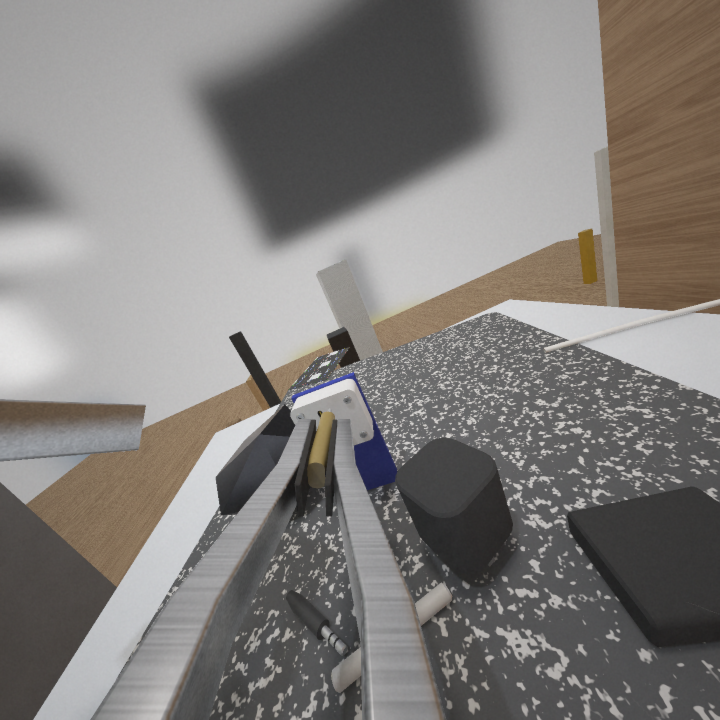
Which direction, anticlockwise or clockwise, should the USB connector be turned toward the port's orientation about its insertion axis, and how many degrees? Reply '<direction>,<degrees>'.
anticlockwise,23
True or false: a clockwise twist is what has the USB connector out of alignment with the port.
True
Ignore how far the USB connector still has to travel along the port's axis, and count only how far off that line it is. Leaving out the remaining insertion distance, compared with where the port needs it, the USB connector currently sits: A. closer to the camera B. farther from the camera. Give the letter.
A
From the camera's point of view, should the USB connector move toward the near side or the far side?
Toward the far side.
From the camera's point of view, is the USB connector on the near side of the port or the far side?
The near side.
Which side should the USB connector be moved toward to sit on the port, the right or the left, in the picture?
left
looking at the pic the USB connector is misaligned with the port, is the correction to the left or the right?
to the left
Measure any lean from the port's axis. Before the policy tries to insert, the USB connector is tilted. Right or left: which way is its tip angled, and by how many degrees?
Right, 2 degrees
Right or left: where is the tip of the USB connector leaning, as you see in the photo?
right
